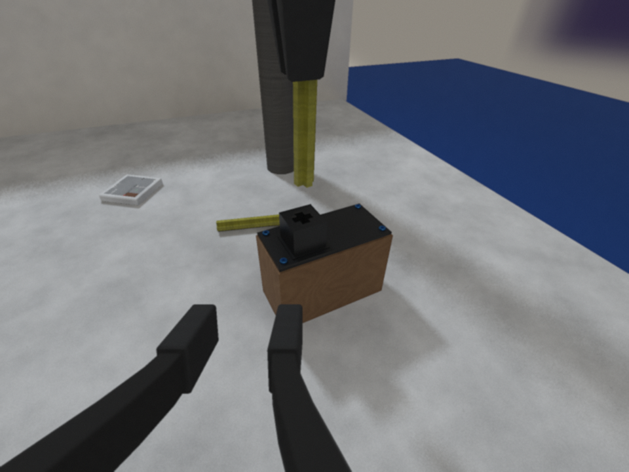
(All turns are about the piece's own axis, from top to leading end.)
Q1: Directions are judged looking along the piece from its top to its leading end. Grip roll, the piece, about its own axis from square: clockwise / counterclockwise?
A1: counterclockwise
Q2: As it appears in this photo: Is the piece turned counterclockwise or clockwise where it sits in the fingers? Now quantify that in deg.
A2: 19.3 degrees counterclockwise
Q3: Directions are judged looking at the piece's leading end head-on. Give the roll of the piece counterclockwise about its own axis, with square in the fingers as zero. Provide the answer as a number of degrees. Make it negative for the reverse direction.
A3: -19.3
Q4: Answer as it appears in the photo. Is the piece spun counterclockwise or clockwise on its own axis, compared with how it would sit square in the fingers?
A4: counterclockwise
